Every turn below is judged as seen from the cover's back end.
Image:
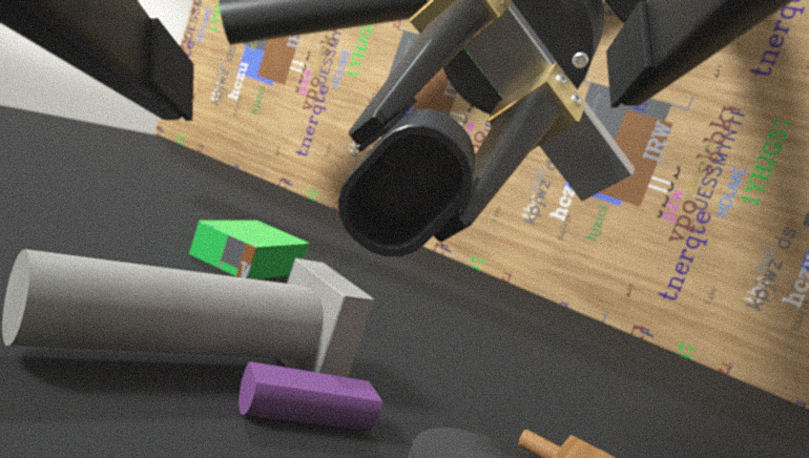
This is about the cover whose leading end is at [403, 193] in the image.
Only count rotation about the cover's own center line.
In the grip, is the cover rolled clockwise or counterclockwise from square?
Clockwise
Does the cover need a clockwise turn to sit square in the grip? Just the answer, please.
No
